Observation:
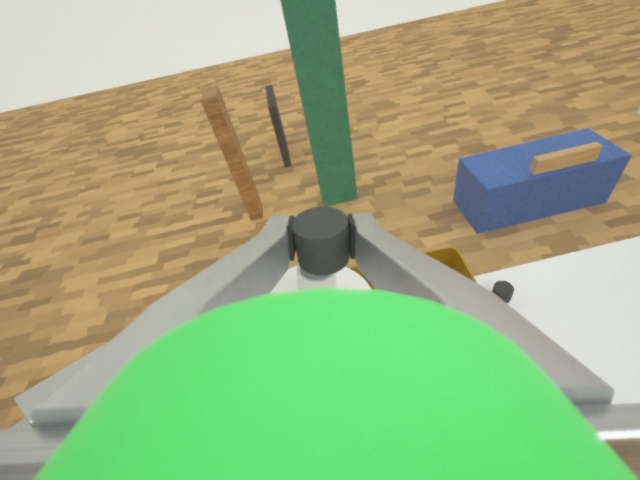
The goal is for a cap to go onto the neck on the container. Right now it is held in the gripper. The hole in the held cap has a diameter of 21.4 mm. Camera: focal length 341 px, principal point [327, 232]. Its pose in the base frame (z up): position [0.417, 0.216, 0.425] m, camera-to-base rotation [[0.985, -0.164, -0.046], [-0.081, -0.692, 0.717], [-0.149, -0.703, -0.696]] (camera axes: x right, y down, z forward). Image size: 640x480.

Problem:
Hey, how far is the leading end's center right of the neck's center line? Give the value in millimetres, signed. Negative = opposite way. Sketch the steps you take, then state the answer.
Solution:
Leading end at [323, 257], neck at [316, 268]
Gap along the axis ≈ 6.9 mm
Pushed straight on, it lands at [324, 268]
Its miss has a component of 7.9 px right
Scale that way ≈ 2.03 px/mm
Offset = 7.9 / 2.03 = 3.9 mm
Final answer: 3.9

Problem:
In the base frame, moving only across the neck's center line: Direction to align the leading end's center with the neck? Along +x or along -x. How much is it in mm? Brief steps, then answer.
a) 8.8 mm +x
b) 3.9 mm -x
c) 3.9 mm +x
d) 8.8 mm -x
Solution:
Move right ≈ -3.9 mm, along [0.99, -0.04, -0.14]
Move farther from the camera ≈ 0.4 mm, along [0.02, 0.99, -0.14]
x: -3.9 × 0.99 + 0.4 × 0.02 = -3.9 mm
Final answer: b

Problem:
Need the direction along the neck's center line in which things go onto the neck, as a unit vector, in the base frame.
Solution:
[-0.14, -0.13, -0.98]

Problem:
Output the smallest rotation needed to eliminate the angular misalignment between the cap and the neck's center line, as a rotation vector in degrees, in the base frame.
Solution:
[-1, 3, 0]

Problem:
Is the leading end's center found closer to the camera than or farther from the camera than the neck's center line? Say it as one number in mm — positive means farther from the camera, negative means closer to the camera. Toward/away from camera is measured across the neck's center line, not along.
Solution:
-0.4

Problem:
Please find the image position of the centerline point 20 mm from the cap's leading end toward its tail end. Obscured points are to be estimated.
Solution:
[320, 224]

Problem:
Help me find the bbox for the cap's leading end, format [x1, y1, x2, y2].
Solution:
[297, 241, 349, 276]

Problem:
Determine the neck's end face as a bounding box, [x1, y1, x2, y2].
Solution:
[296, 255, 335, 281]

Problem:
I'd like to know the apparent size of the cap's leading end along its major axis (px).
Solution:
52 px

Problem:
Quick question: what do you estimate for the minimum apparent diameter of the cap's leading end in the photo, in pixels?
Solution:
34 px

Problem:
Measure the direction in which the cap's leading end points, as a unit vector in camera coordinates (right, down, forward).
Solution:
[0.07, 0.79, 0.61]

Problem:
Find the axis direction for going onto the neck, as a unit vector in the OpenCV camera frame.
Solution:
[0.02, 0.80, 0.59]

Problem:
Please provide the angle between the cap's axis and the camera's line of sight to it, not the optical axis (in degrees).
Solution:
49°

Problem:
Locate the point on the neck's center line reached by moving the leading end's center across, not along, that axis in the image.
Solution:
[315, 257]

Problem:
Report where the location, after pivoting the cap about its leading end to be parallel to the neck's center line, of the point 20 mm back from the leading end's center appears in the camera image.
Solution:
[322, 223]
